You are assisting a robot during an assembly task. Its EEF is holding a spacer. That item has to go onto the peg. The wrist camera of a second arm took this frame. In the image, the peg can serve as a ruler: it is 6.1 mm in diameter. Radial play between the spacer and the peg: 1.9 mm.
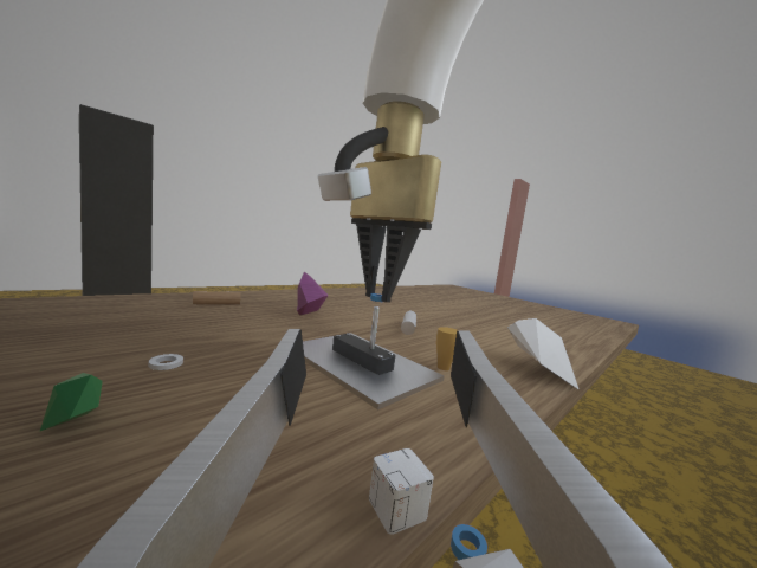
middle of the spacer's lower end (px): (377, 300)
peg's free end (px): (376, 306)
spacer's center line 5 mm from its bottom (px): (378, 295)
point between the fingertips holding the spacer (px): (377, 299)
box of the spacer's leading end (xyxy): [370, 298, 385, 302]
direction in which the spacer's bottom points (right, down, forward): [-0.12, 0.98, 0.14]
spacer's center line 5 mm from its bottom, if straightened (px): (378, 295)
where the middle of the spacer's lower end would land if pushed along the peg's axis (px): (376, 308)
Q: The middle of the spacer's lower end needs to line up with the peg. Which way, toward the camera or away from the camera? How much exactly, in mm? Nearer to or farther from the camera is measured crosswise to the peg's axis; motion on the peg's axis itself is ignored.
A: Unclear from this view: somewhere between 14.0 mm toward and 11.0 mm away. A closer look or another angle would help.
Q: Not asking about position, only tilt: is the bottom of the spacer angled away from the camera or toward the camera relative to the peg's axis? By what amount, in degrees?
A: 0 degrees
